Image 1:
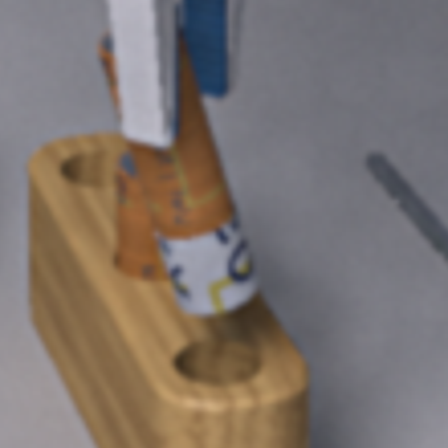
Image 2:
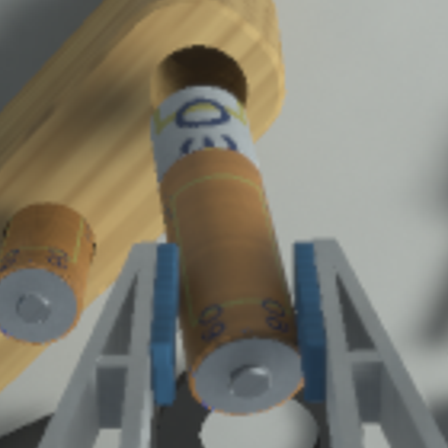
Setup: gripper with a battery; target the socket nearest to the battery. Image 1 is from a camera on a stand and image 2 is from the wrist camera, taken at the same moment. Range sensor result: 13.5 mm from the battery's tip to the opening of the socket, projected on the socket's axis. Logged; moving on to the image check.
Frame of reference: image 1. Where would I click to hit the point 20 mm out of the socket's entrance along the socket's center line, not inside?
(218,259)
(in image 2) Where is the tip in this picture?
(198,125)
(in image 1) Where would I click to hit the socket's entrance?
(217,362)
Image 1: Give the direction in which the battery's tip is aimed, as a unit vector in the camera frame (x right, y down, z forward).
[0.29, 0.92, 0.27]
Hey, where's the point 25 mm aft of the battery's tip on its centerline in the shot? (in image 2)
(220,237)
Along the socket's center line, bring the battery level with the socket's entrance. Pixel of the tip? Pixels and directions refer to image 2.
(199,91)
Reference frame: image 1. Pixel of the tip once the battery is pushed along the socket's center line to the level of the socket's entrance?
(217,362)
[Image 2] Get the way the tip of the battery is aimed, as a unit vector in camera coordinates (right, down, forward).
[-0.13, -0.61, 0.78]
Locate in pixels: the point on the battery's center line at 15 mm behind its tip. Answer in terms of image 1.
(194,217)
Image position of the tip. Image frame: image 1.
(218,293)
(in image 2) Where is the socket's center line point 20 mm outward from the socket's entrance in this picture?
(197,142)
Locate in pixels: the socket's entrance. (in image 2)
(199,91)
